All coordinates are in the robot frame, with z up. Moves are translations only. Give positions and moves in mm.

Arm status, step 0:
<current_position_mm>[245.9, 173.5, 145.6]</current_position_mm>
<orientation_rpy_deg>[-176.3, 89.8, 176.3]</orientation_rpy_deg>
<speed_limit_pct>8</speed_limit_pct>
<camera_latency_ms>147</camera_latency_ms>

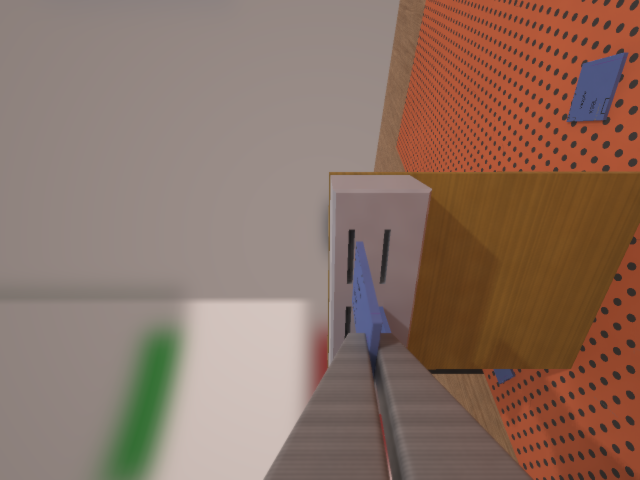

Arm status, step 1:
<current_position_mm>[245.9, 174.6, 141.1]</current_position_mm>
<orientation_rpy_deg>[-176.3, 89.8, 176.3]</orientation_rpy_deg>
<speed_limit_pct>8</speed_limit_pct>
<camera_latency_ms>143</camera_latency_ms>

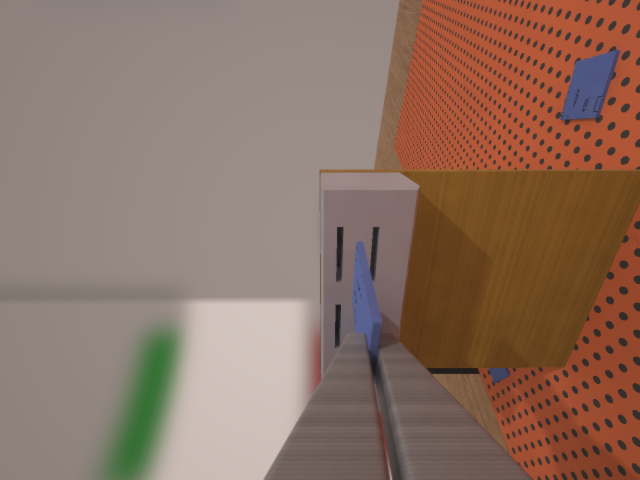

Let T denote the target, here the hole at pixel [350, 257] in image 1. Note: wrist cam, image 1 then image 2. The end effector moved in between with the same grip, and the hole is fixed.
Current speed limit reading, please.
8%
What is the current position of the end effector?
[245.9, 174.6, 141.1]
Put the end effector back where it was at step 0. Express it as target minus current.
[0.0, -1.1, 4.5]
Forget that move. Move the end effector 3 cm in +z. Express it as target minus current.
[0.0, 0.0, 30.0]
